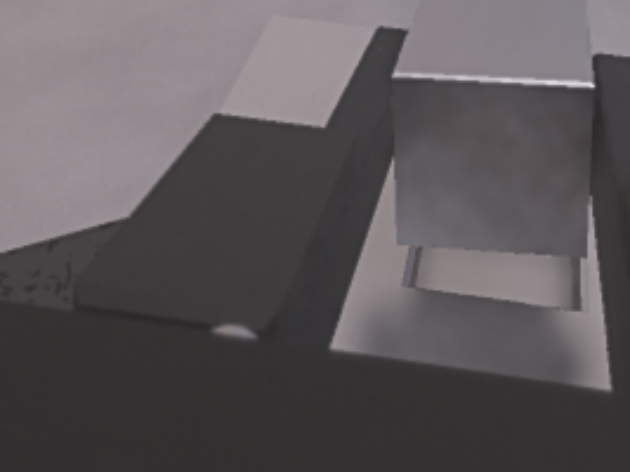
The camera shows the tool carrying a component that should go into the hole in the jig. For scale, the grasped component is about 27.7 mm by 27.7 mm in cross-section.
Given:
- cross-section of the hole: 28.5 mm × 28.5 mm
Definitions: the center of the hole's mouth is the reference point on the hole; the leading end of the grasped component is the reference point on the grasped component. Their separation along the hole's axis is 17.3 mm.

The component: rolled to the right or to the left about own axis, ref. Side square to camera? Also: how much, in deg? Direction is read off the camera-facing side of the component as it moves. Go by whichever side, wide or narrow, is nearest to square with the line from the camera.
Left, 3.5°
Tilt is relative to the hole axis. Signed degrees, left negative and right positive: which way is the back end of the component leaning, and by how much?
-5.1°
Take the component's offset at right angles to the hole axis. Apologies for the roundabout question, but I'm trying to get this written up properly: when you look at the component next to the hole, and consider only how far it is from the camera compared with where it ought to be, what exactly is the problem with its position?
It's too close to the camera
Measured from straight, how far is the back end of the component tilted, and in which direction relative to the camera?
8.5°, away from the camera
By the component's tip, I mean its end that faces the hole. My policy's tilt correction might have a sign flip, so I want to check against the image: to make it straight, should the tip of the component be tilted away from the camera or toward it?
The tip should be tilted away from the camera.
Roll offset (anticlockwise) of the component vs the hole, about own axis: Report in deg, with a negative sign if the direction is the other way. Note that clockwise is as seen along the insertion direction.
0.0
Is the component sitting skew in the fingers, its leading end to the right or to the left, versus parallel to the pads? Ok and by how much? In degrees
Right, 4.9°
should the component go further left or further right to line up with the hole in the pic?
further right
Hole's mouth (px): [501, 221]
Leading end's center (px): [497, 189]
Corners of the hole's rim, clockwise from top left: [434, 151], [579, 170], [582, 305], [409, 281]
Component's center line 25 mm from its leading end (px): [498, 49]
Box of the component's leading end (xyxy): [396, 131, 586, 260]
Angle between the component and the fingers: 83.0°
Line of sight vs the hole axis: 41.4°
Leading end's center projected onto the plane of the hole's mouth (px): [488, 264]
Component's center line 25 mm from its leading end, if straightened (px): [511, 64]
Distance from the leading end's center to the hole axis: 9.3 mm
